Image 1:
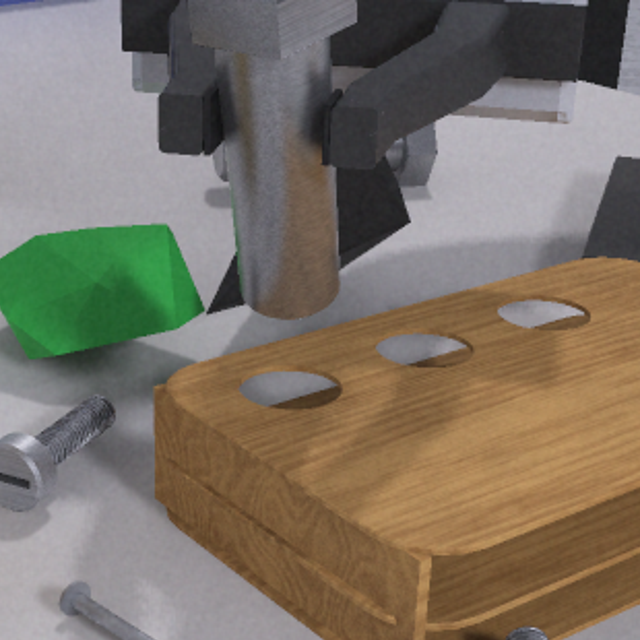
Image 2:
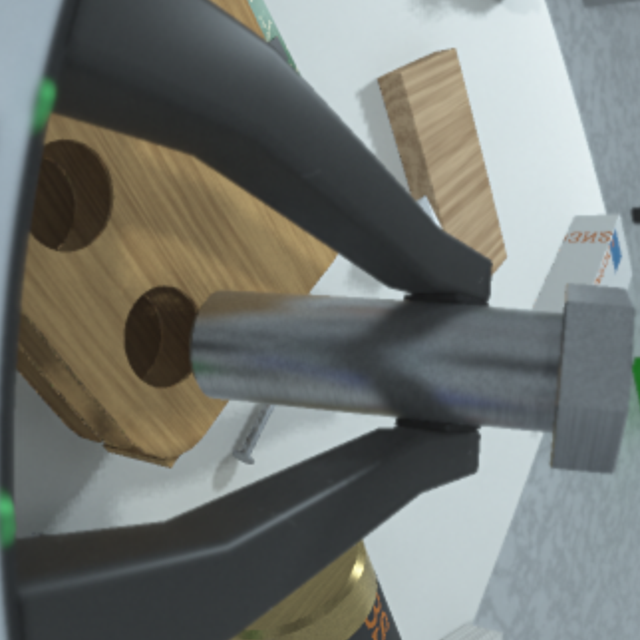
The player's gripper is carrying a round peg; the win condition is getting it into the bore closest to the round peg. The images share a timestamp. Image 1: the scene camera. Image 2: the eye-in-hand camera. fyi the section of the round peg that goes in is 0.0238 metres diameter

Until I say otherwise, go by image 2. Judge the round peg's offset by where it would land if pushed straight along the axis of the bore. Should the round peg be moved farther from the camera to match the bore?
Yes

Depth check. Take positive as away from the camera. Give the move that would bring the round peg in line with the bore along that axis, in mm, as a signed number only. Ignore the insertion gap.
+4.1

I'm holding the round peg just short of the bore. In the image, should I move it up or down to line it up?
up

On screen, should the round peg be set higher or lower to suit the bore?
higher

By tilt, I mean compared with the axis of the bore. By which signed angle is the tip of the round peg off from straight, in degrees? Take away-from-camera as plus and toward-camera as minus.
-21°

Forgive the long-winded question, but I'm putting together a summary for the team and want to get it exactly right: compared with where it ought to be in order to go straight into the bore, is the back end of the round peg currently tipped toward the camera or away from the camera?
Away

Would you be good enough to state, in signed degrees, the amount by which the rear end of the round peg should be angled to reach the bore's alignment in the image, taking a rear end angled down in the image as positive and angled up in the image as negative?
-2°
